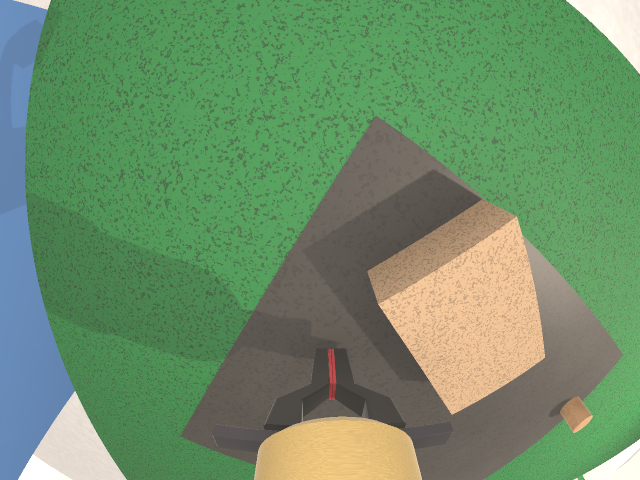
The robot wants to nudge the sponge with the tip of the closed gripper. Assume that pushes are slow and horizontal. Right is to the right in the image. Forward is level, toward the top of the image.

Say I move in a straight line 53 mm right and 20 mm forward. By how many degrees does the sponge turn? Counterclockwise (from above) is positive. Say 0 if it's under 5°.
0

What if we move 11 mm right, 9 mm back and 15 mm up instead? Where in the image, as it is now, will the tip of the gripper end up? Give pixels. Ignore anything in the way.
[353, 389]

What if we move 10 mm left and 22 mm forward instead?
[311, 325]

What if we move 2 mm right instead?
[333, 357]
